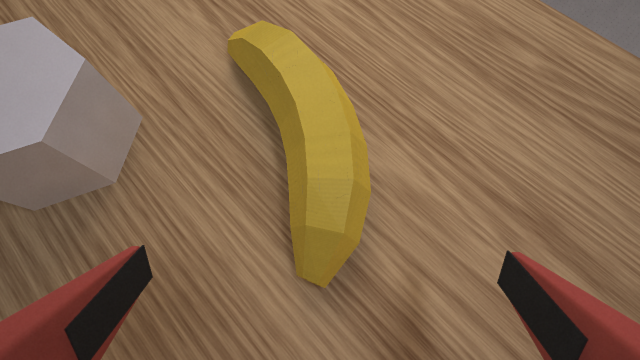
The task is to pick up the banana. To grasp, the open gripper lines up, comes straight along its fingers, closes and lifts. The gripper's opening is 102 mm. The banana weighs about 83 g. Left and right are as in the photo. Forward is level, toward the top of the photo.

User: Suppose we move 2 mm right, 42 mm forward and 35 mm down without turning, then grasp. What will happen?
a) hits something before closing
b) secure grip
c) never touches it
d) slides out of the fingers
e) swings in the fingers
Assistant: b

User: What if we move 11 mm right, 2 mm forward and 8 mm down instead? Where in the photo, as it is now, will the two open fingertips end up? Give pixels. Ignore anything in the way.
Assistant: (198, 257) and (522, 262)

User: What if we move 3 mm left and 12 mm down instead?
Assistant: (159, 265) and (473, 270)
